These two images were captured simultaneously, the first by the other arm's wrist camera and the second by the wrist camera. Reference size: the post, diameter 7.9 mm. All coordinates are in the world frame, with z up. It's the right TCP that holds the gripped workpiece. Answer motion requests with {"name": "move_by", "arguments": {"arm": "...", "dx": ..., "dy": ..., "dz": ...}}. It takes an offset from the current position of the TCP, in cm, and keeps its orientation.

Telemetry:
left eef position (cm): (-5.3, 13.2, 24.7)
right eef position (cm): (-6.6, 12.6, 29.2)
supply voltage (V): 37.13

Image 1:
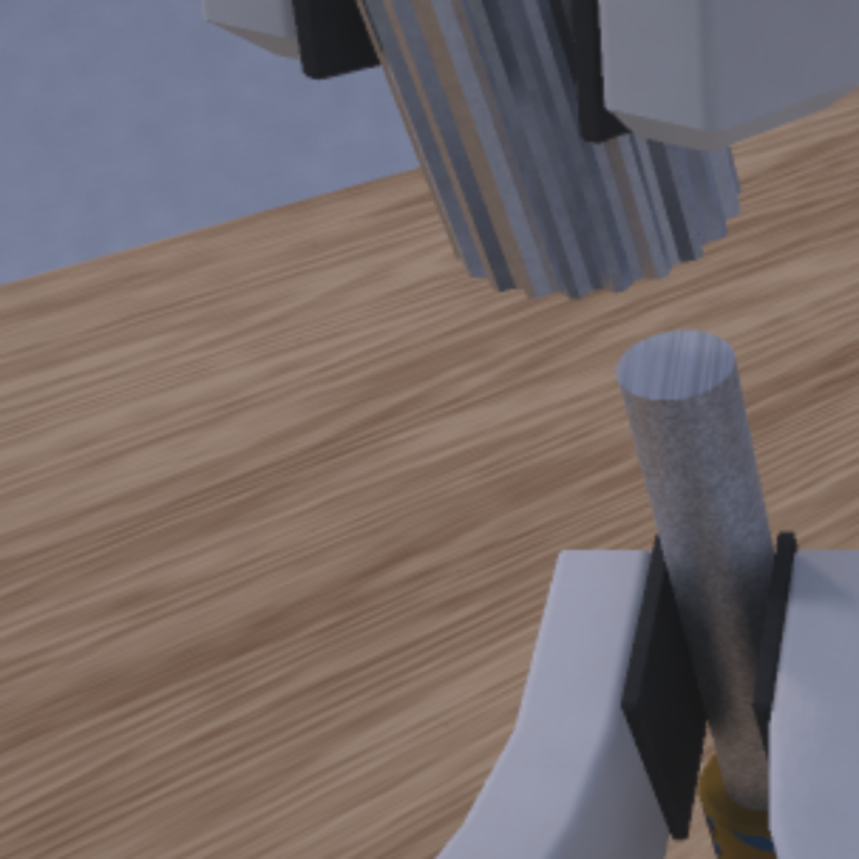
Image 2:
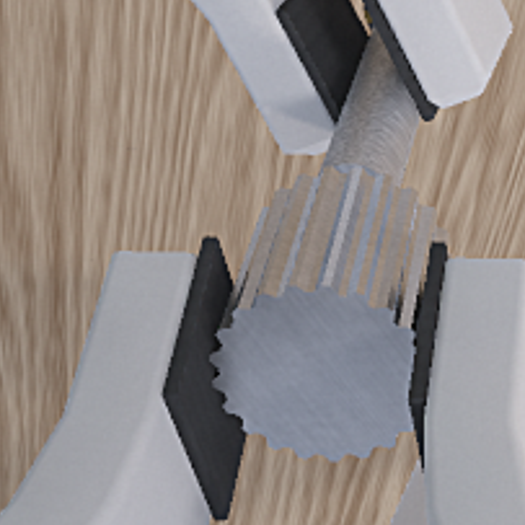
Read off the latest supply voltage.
37.13 V
